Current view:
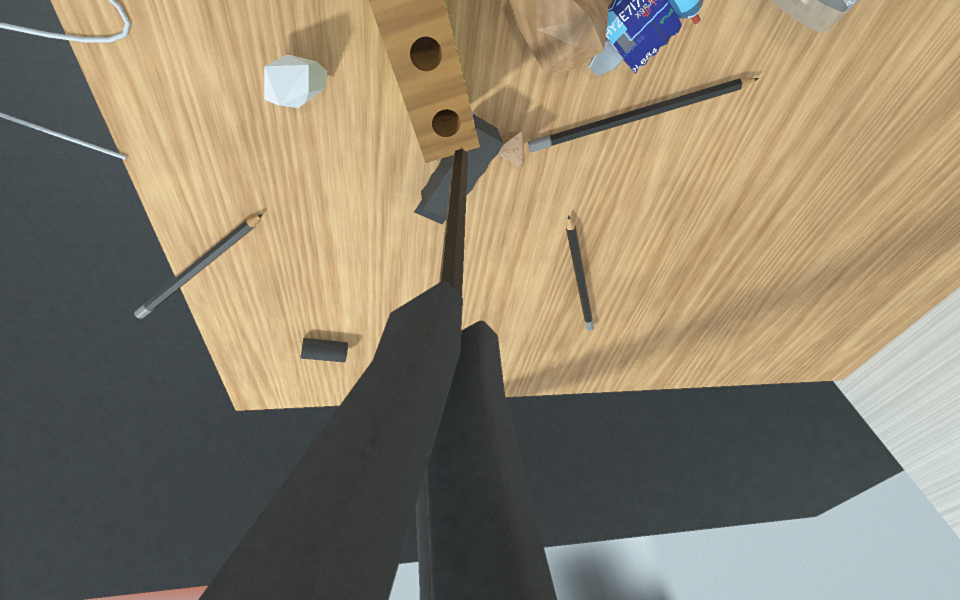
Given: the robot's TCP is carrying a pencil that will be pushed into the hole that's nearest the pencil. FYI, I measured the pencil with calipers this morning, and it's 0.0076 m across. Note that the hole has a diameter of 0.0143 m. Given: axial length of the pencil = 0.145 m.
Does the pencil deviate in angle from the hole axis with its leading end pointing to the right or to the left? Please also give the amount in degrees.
Right, 7°

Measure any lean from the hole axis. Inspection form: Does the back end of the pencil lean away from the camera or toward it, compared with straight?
The back end leans 10° toward the camera.

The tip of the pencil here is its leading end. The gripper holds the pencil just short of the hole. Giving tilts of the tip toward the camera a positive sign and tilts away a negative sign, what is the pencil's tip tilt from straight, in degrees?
-10°

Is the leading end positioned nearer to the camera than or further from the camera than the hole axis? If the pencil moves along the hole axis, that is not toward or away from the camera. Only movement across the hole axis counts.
Further
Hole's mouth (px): [446, 123]
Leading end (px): [461, 147]
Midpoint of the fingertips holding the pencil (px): [444, 326]
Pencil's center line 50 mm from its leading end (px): [457, 189]
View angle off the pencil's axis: 20°
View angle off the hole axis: 26°
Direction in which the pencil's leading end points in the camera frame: [0.02, -0.62, 0.78]
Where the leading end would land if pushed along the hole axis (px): [459, 140]
